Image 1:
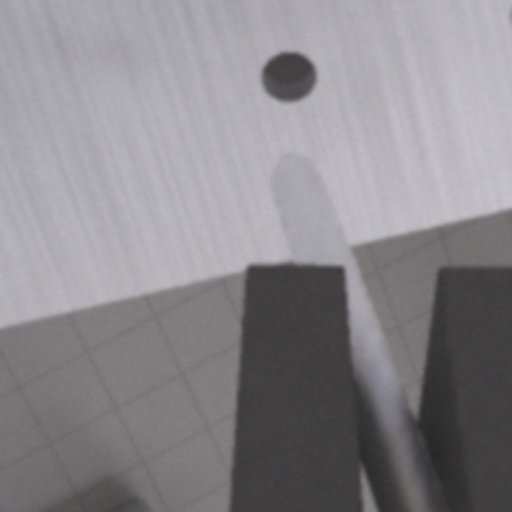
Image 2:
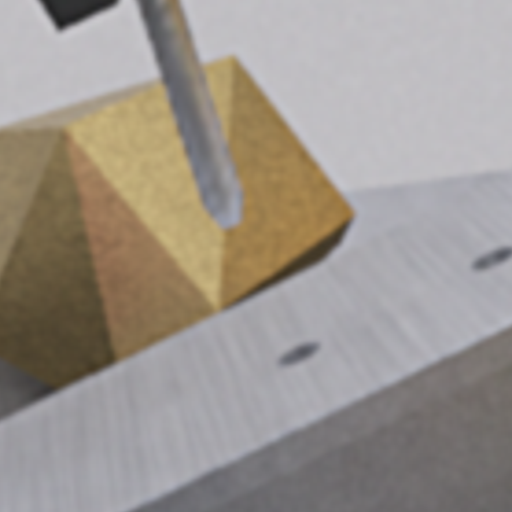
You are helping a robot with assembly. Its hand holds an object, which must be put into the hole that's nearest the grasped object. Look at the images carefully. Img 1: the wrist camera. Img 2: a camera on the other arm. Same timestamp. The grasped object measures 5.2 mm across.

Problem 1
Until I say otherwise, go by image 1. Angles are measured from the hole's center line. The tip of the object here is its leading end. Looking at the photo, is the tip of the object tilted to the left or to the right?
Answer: To the left.
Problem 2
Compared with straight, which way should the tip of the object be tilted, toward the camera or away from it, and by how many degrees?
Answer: Away from the camera, 2°
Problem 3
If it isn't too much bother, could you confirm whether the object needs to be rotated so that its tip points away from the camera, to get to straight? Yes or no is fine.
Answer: Yes
